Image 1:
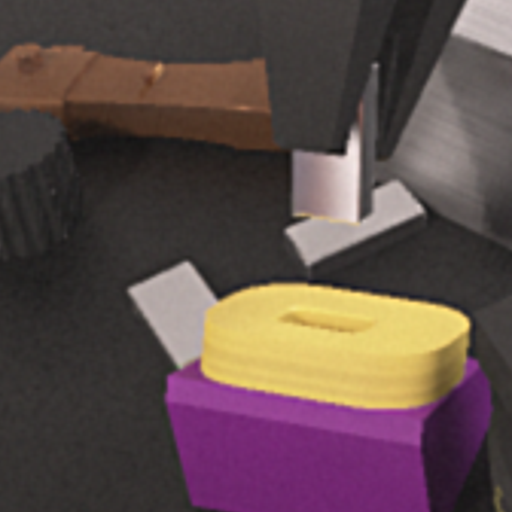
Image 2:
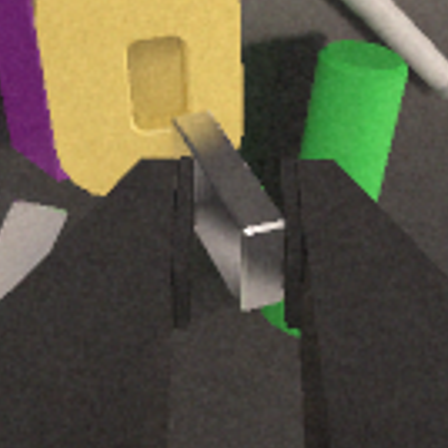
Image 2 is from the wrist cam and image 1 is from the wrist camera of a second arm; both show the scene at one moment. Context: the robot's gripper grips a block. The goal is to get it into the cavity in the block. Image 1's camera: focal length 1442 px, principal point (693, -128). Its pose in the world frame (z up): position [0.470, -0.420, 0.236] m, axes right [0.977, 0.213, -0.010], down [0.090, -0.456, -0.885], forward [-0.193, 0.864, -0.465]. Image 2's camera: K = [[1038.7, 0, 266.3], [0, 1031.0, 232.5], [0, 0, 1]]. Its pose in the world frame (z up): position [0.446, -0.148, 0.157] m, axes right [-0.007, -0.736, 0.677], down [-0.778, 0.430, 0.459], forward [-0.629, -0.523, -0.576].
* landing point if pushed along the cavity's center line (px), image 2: (169, 85)
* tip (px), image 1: (332, 214)
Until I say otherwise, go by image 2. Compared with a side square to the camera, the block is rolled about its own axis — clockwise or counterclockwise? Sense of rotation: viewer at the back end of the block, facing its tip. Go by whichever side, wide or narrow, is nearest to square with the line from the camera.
clockwise
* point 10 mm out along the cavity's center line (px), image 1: (331, 266)
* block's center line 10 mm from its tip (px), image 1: (333, 164)
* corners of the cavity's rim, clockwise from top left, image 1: (271, 319), (295, 305), (379, 319), (358, 333)
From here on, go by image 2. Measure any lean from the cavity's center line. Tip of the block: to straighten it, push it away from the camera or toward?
Away
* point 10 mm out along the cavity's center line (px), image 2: (168, 118)
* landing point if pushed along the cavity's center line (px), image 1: (322, 321)
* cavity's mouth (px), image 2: (158, 86)
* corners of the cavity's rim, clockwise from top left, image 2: (125, 44), (183, 36), (189, 126), (135, 134)
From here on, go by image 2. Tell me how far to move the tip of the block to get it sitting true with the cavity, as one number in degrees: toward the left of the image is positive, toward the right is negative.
-8°
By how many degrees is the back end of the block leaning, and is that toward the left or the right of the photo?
8°, toward the right.
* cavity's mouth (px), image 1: (325, 319)
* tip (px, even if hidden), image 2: (191, 151)
